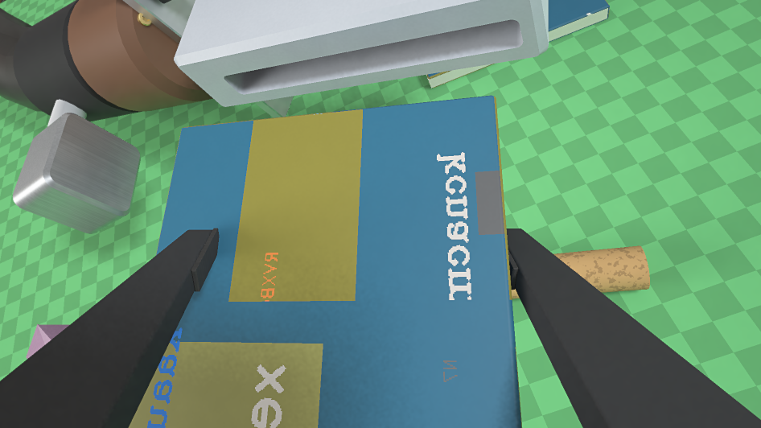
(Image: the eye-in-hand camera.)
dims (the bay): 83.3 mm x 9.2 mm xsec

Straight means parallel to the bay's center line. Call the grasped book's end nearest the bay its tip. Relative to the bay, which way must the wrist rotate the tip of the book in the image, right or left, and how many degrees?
Right, 6.3 degrees

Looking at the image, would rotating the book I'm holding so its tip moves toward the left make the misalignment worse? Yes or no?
Yes

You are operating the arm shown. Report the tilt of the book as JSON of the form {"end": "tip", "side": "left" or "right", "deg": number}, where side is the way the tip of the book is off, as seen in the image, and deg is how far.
{"end": "tip", "side": "left", "deg": 6.3}

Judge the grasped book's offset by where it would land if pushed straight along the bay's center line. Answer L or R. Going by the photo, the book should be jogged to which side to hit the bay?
R

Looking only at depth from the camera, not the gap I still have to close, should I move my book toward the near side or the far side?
Toward the near side.

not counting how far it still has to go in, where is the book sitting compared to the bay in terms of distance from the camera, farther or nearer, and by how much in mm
farther, 3.8 mm

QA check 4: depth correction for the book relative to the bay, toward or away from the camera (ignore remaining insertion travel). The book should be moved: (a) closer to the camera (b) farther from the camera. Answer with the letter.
a

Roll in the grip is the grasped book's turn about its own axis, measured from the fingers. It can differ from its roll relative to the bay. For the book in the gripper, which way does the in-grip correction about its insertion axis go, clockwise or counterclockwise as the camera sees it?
clockwise

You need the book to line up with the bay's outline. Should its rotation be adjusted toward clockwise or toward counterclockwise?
It should be adjusted toward counterclockwise.

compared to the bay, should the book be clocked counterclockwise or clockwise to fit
counterclockwise

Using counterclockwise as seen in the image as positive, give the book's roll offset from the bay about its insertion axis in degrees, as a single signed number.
-10.9
